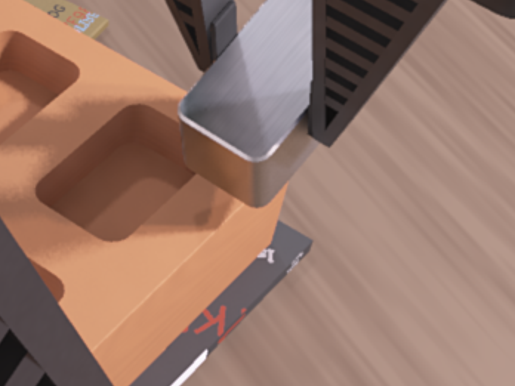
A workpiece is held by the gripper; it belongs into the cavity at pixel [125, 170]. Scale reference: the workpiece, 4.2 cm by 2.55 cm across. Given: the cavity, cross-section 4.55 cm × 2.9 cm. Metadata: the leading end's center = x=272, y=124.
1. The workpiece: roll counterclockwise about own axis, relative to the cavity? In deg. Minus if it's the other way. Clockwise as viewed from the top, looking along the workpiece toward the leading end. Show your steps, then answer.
Across its leading end, its midline runs from x=232, y=100 to x=312, y=148
Matched to the cavity, that would run from x=231, y=101 to x=313, y=147
So it's rolled about 2° clockwise
Final answer: -2
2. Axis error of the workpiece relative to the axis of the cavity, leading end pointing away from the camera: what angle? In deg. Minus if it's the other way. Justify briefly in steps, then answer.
Leading end at x=272, y=124
20 mm back along its center line: x=272, y=78
If it were straight, that would be at x=289, y=58
The difference has a component of 17.5 px closer to the camera
At about 2.94 px/mm, that's 17.5 / 2.94 = 6.0 mm
Its top leans asin(6.0 / 20) = 17° that way, so its leading end points farther from the camera
Final answer: 17
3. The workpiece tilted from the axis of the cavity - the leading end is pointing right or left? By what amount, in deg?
Right, 9°
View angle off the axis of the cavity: 45°
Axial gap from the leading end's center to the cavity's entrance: 15.7 mm
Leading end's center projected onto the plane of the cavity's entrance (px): x=260, y=170
